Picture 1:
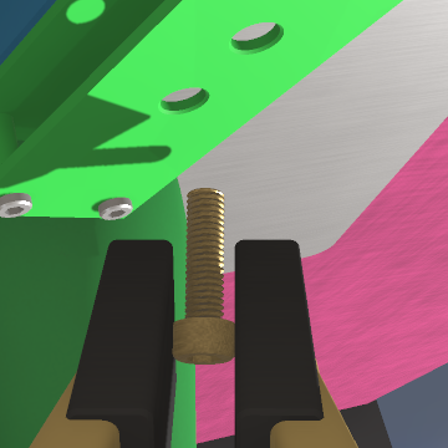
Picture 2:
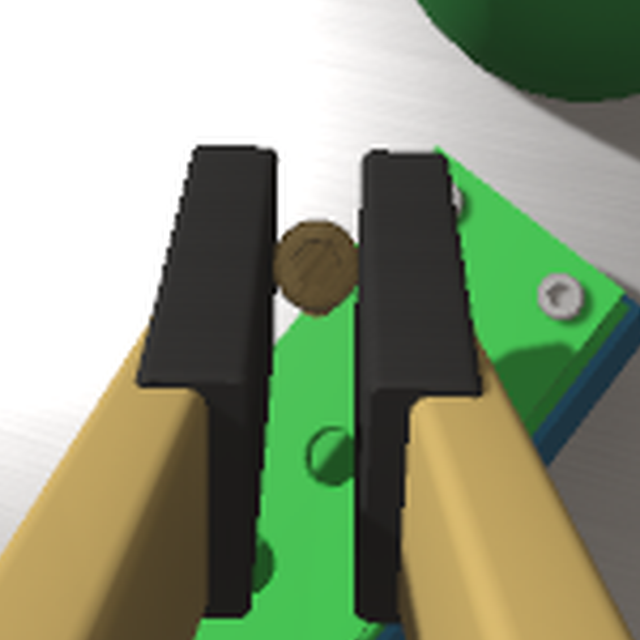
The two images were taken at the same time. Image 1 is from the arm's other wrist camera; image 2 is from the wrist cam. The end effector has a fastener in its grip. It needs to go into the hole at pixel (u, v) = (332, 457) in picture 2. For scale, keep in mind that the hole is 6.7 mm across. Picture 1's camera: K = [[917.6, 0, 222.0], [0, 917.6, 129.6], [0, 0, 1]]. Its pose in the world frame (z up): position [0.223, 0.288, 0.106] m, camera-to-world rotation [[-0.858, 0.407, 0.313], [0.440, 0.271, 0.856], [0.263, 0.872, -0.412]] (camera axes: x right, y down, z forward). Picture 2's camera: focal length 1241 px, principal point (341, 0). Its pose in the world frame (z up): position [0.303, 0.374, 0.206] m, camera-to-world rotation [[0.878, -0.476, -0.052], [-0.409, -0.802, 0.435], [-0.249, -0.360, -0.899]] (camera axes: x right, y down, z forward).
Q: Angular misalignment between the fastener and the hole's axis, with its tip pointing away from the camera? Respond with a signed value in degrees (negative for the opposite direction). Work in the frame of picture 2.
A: +15
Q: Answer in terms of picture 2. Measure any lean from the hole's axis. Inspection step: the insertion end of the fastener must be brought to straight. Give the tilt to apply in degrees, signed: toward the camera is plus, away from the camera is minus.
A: 15°
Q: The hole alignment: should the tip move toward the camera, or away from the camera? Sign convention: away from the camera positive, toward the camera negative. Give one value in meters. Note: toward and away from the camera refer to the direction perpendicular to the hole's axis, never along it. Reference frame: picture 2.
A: -0.006
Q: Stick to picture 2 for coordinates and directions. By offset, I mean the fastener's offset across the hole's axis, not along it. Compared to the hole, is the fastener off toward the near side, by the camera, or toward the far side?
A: Toward the far side, 6 mm.
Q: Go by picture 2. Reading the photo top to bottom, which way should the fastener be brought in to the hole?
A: Toward the bottom
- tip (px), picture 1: (205, 194)
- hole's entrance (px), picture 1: (183, 101)
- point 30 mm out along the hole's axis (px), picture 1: (241, 302)
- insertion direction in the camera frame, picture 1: [-0.26, -0.87, 0.41]
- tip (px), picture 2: (316, 294)
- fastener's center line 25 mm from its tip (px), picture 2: (316, 262)
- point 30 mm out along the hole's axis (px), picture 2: (258, 449)
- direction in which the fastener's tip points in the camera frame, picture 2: [-0.02, 0.35, 0.94]
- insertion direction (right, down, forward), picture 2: [0.25, 0.36, 0.90]
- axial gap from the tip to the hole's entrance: 0.007 m
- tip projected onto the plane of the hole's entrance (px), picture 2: (331, 302)
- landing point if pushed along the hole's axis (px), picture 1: (194, 153)
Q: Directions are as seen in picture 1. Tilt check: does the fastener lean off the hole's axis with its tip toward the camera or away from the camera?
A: away
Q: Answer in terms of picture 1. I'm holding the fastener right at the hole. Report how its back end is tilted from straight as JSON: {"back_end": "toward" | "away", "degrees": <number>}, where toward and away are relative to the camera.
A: {"back_end": "toward", "degrees": 2}
